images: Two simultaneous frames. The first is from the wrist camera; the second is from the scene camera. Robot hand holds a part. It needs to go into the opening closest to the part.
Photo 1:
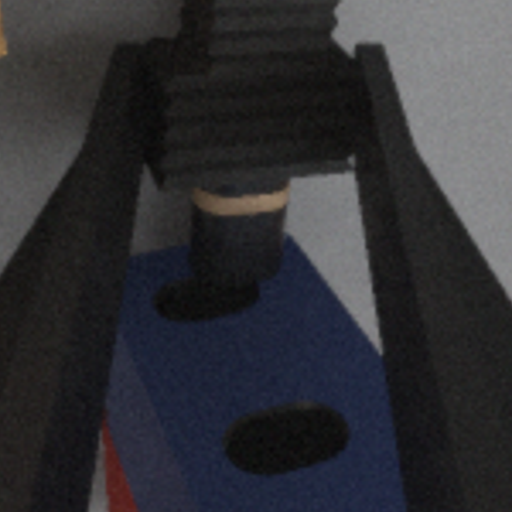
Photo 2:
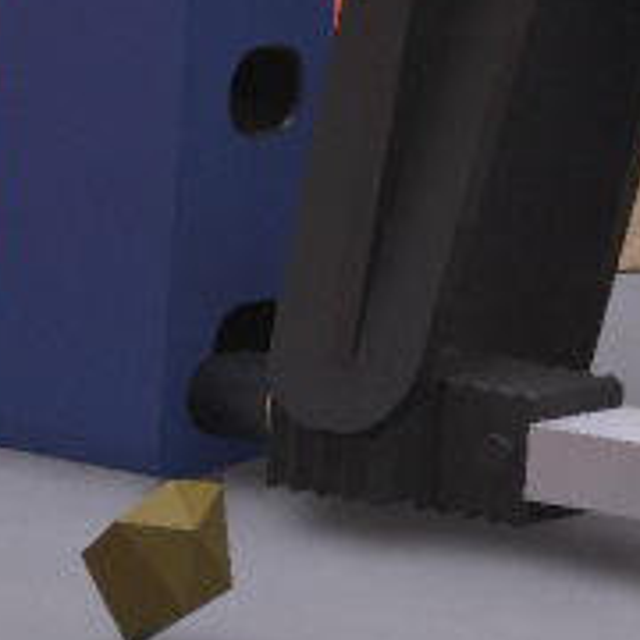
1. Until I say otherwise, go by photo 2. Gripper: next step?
Swing the part's tail end 6° to the far side, pivoting on its tip. Shift the part 6.4 mm toward the top of the picture and 5.2 mm to the far side. Then guide it straight in.
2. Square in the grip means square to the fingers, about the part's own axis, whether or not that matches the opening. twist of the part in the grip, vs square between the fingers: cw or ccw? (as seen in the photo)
ccw
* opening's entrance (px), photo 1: [206, 296]
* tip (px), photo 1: [234, 266]
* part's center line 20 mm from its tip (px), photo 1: [244, 157]
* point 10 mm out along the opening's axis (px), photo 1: [204, 241]
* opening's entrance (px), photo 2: [250, 346]
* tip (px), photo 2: [224, 391]
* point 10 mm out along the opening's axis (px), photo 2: [315, 358]
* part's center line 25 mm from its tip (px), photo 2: [380, 418]
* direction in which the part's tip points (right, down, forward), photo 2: [-0.90, -0.12, 0.41]
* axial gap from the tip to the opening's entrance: 0.8 mm
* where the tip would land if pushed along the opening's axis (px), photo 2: [218, 390]
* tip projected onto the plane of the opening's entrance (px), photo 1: [234, 270]
